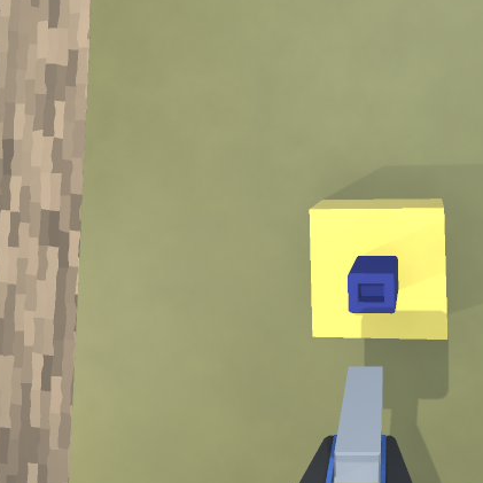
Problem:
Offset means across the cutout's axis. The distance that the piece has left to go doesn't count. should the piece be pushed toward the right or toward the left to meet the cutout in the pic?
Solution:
toward the left

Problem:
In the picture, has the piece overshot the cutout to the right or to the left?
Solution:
It has overshot to the right.

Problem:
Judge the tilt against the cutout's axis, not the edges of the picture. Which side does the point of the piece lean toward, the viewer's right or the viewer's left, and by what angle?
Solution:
The viewer's left, 5°

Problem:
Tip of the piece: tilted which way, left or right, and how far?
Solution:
5° to the left

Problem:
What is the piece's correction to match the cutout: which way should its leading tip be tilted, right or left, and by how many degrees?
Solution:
Right, 5 degrees
